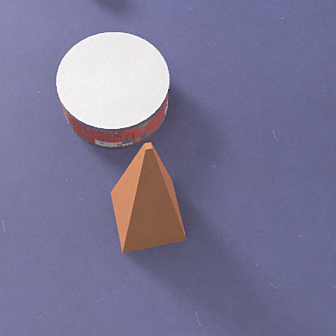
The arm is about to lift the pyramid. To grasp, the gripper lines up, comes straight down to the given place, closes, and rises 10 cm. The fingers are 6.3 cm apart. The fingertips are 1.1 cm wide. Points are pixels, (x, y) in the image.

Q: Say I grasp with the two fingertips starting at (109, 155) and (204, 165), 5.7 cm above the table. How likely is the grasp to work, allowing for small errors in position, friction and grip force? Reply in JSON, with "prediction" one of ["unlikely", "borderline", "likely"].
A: {"prediction": "unlikely"}
